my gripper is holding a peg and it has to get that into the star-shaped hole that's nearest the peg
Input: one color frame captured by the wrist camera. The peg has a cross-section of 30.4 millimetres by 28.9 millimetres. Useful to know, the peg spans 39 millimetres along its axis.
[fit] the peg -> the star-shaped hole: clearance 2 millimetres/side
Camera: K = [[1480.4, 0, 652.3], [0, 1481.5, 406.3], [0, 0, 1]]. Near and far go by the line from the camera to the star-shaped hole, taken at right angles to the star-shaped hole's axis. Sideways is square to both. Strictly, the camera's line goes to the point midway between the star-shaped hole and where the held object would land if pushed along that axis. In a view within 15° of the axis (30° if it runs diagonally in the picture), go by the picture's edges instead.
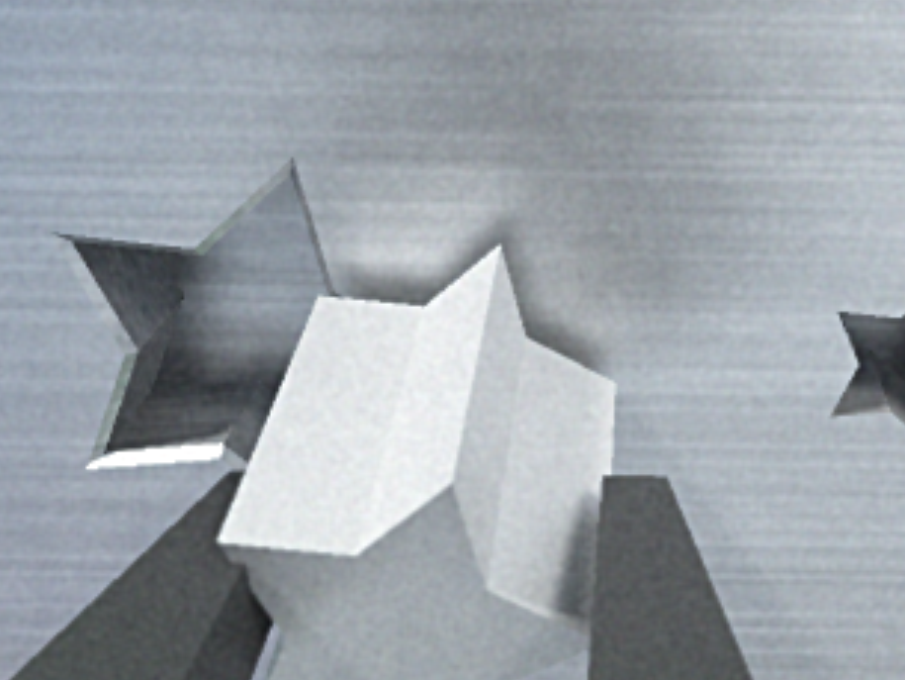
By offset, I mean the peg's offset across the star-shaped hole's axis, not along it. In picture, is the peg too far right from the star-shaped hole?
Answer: Yes
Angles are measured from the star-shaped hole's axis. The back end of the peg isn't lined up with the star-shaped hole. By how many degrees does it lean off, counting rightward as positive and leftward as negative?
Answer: +3°
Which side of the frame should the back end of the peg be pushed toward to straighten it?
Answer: Left
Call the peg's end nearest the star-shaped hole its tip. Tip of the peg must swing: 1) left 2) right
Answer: 2
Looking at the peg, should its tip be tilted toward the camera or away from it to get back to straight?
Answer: away
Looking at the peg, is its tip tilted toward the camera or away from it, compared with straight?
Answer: toward
